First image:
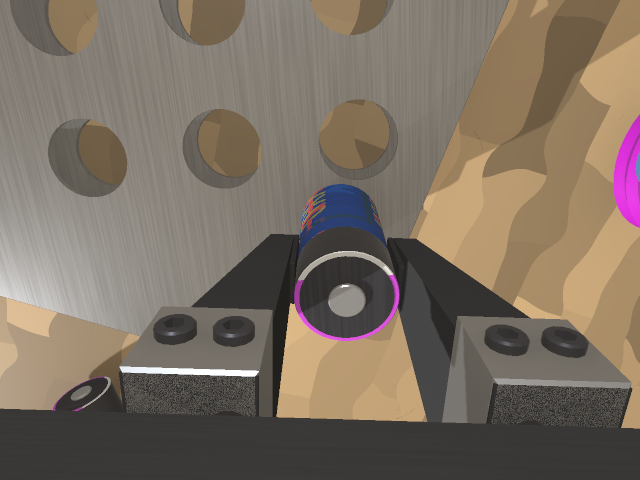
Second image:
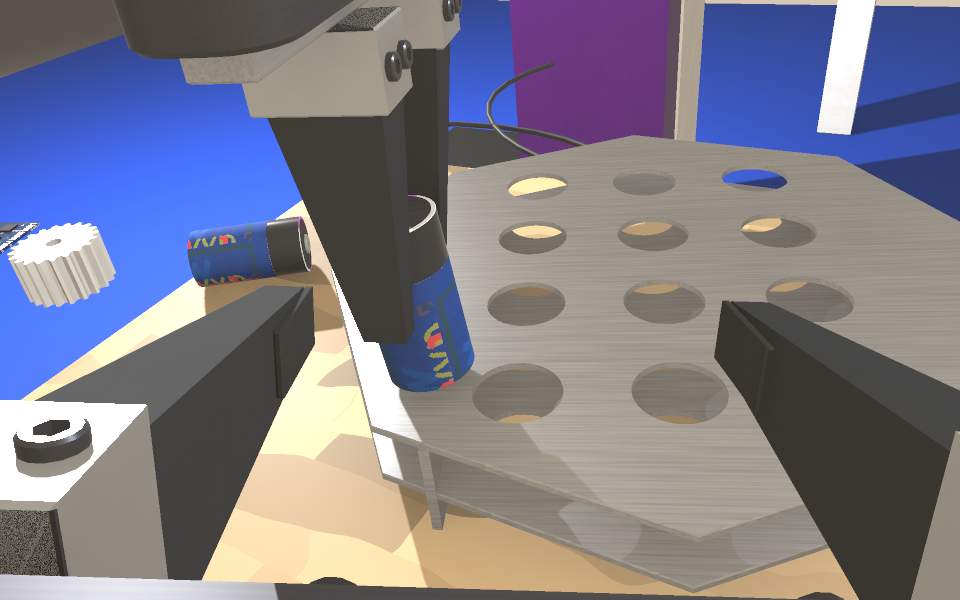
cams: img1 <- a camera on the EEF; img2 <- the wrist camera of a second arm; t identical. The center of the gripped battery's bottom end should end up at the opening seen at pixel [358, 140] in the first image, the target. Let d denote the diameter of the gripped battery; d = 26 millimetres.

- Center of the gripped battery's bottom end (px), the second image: (432, 364)
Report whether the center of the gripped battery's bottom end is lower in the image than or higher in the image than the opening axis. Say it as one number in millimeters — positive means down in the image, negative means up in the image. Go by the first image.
26
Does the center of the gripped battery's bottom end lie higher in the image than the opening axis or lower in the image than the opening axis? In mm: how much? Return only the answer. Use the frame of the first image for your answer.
Lower, 26 mm
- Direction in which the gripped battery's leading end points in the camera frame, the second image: [0.20, 0.83, 0.53]
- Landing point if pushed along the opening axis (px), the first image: (339, 216)
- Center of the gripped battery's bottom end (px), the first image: (339, 220)
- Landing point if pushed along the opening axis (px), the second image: (433, 375)
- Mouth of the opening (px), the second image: (517, 391)
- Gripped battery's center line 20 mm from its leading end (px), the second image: (415, 309)
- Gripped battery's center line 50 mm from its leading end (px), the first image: (346, 299)
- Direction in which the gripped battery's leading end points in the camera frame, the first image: [0.00, -0.43, 0.90]
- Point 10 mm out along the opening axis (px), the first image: (360, 144)
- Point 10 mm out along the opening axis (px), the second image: (515, 364)
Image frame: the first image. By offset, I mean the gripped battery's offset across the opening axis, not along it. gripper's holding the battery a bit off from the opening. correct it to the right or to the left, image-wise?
to the right
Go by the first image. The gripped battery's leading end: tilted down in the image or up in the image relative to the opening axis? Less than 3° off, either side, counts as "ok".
Up
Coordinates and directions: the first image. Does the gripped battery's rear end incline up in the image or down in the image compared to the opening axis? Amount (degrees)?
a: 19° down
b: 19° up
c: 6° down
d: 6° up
c
